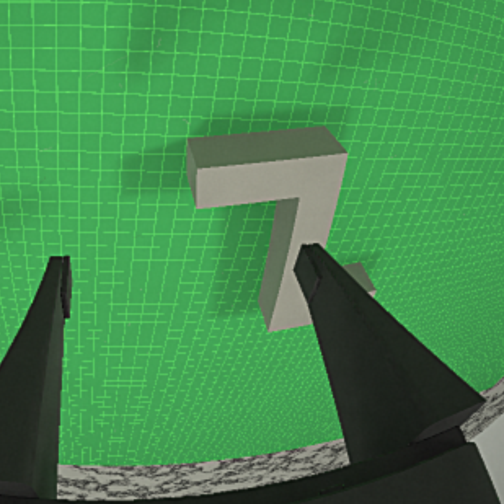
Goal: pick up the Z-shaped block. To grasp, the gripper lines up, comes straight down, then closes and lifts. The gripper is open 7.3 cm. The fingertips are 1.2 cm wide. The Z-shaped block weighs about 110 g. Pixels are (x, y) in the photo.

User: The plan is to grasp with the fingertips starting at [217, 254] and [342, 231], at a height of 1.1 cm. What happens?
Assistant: It's held firmly, and lifts cleanly.
